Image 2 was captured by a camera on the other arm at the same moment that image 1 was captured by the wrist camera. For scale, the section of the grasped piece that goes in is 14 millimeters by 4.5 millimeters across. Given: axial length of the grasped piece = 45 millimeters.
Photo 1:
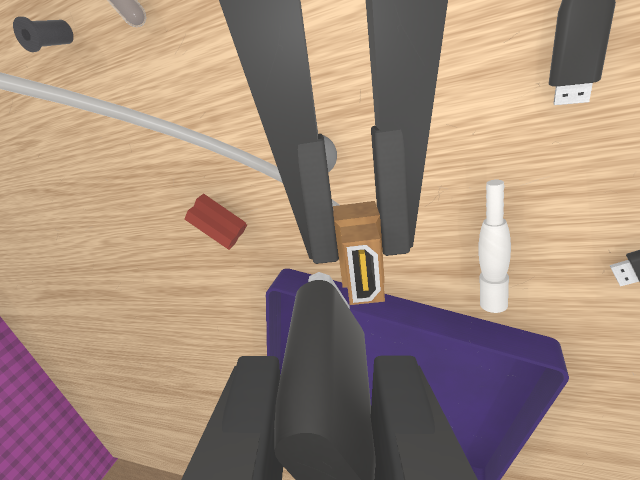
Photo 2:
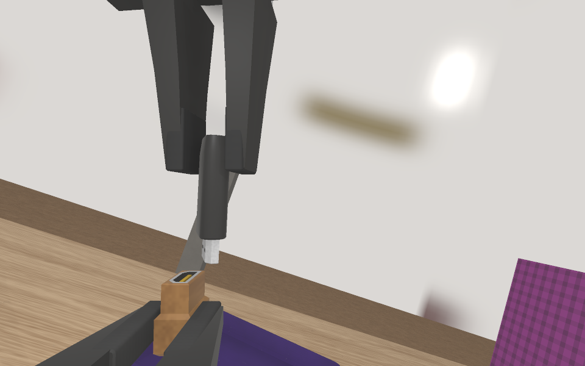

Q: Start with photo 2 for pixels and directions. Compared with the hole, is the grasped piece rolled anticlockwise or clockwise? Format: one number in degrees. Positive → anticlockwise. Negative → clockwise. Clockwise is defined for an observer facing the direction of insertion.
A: +23
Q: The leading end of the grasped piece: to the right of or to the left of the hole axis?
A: Right
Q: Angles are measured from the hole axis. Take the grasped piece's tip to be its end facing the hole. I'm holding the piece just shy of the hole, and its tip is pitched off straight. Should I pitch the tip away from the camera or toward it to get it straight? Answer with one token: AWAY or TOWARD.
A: TOWARD
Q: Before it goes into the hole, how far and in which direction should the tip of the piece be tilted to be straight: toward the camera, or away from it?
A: 3° toward the camera
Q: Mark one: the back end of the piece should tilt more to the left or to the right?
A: left
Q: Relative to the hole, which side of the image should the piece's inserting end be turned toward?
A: Right
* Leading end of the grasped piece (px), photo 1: (331, 293)
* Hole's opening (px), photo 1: (364, 274)
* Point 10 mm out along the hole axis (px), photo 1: (368, 296)
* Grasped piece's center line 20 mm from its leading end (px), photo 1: (329, 349)
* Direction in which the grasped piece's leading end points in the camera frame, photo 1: [0.07, -0.42, 0.90]
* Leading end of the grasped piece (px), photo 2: (209, 259)
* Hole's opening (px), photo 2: (184, 276)
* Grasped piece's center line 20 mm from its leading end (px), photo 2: (211, 206)
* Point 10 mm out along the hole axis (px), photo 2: (185, 249)
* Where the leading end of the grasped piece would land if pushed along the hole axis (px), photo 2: (209, 276)
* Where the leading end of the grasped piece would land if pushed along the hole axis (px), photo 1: (331, 280)
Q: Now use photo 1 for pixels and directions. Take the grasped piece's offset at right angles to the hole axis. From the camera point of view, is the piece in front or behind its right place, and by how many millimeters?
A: Behind, 0.7 mm
